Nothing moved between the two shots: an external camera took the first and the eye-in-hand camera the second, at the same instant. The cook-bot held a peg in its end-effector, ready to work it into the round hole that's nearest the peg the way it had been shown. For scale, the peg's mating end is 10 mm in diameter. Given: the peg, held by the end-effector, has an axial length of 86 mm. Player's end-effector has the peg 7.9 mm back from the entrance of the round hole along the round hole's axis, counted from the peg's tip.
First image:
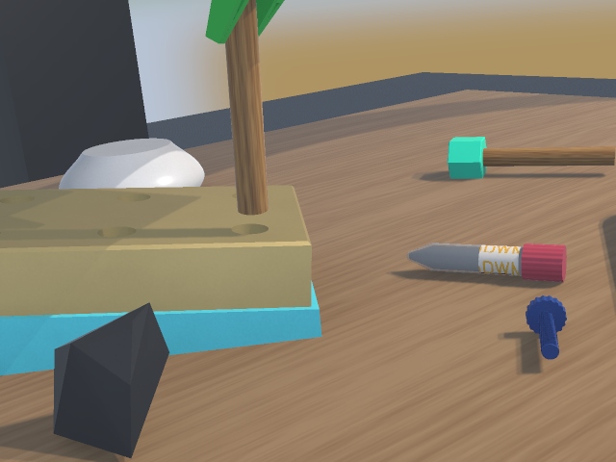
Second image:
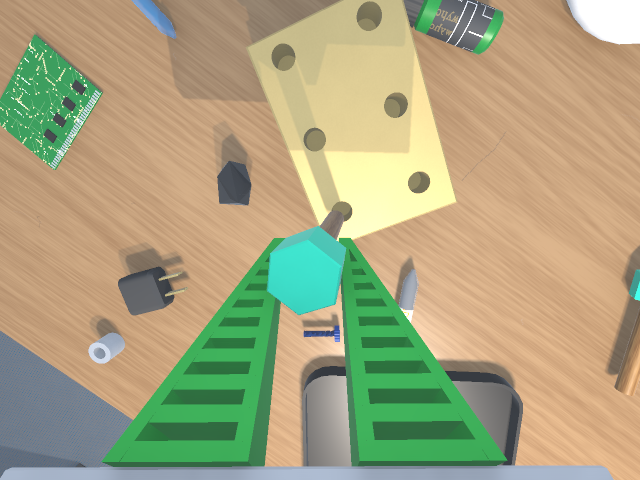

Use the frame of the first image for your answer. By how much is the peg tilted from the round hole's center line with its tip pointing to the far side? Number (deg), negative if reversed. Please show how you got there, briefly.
If it were straight, the peg would be seen about 75° from end-on
It's seen about 69° from end-on
Its rear end leans 75 - 69 = 6° to the near side, so its tip points to the far side
Final answer: 6
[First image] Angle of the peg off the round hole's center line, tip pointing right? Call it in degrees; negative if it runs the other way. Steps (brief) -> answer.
Tip at (253, 209)
50 mm back along its center line: (242, 54)
If it were straight, that would be at (250, 52)
The difference has a component of 7.7 px left
At about 3.29 px/mm, that's 7.7 / 3.29 = 2.3 mm
Its rear end leans asin(2.3 / 50) = 3° that way, so its tip points right
Final answer: 3
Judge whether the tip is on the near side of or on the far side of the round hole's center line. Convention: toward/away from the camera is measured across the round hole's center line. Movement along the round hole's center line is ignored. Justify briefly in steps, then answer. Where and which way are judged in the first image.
Tip at (253, 209), round hole at (249, 228)
Gap along the axis ≈ 7.9 mm
Pushed straight in, it lands at (253, 232)
Its miss has a component of 3.9 px to the near side
Scale that way ≈ 0.84 px/mm
Offset = 3.9 / 0.84 = 4.6 mm
Final answer: Near side
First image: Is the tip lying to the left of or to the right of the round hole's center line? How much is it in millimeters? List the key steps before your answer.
Tip at (253, 209), round hole at (249, 228)
Gap along the axis ≈ 7.9 mm
Pushed straight in, it lands at (253, 232)
Its miss has a component of 3.6 px right
Scale that way ≈ 3.03 px/mm
Offset = 3.6 / 3.03 = 1.2 mm
Final answer: Right, 1.2 mm
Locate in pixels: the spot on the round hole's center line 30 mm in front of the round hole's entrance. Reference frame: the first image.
(248, 139)
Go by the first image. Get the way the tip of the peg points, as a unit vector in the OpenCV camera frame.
[0.03, 0.92, 0.39]
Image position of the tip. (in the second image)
(335, 219)
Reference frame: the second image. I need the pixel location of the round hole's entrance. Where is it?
(342, 211)
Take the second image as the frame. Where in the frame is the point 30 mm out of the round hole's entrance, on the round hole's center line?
(343, 223)
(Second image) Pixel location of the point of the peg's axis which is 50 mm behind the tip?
(321, 244)
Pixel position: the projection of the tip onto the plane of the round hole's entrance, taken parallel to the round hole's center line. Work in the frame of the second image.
(335, 216)
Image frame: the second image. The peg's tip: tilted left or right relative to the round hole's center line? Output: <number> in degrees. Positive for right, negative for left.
7
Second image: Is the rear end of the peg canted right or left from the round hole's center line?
Left
